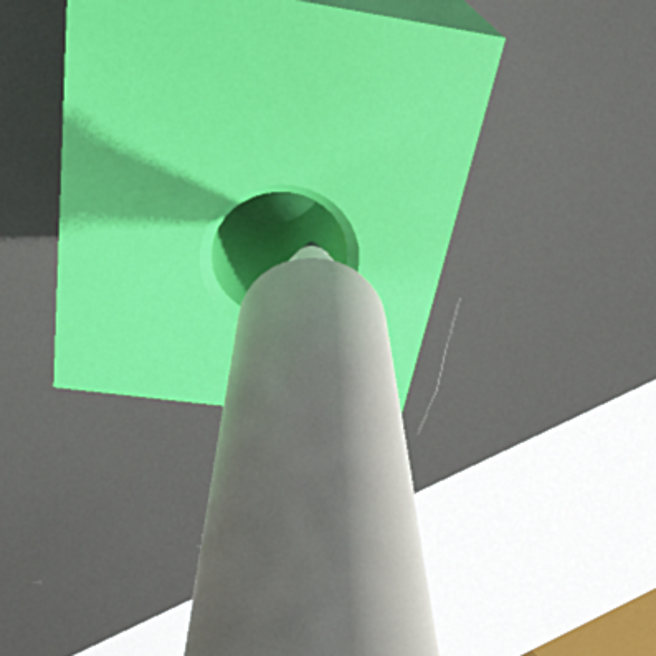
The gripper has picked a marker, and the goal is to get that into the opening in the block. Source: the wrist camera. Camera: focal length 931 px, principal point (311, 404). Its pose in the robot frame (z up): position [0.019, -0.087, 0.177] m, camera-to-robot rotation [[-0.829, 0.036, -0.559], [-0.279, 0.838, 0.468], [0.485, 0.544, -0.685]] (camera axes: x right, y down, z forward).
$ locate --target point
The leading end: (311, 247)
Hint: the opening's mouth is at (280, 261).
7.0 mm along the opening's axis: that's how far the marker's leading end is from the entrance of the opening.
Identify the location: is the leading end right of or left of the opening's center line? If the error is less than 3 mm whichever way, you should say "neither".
right

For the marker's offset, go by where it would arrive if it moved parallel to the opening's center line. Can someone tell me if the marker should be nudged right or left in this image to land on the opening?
It should be nudged left.

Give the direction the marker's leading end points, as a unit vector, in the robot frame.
[-0.50, -0.02, -0.87]
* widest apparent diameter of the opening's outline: 137 px
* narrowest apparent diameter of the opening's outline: 126 px
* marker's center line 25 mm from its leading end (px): (311, 324)
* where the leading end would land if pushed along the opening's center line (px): (308, 227)

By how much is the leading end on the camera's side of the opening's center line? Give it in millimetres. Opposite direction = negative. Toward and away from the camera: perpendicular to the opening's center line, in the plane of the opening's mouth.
4.8

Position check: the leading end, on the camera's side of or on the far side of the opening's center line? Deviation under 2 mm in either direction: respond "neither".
camera's side

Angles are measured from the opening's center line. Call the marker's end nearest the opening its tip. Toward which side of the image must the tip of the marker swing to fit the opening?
Left

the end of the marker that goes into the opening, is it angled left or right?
right

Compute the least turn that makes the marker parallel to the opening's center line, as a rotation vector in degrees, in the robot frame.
[-2, -5, 1]
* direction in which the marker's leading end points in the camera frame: [0.00, -0.51, 0.86]
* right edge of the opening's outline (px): (348, 252)
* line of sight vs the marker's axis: 20.8°

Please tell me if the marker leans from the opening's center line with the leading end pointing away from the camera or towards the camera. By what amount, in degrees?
3.5° away

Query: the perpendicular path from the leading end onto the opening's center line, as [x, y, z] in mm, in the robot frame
[2.2, 6.3, -1.4]
